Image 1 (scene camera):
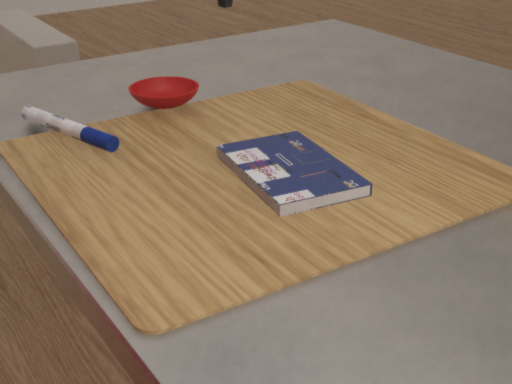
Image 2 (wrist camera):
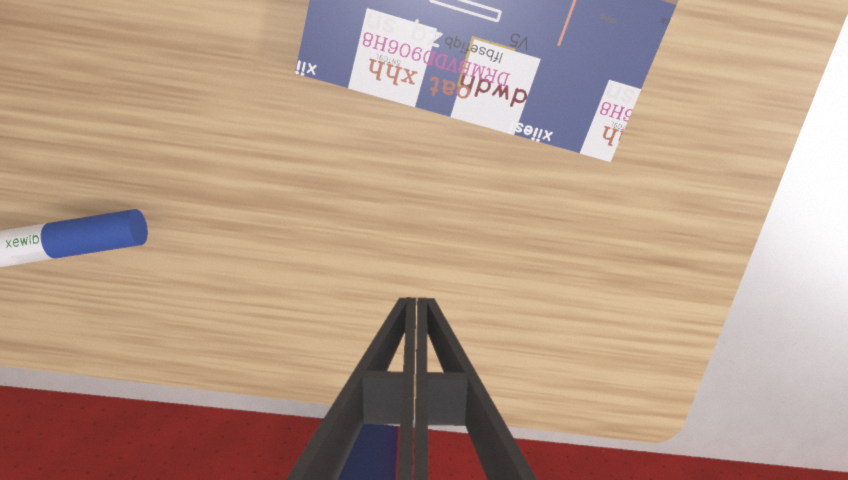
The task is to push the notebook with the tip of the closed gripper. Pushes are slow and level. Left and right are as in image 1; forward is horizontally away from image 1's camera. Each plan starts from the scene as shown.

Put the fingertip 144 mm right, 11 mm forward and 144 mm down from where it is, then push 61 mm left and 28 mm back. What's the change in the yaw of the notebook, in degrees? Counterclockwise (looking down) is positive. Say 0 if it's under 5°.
-17

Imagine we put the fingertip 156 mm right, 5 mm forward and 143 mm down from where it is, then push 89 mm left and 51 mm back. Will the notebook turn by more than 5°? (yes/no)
yes

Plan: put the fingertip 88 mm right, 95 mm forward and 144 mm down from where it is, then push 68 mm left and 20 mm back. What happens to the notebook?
It slides, and turns counterclockwise by about 25° (seen from above).
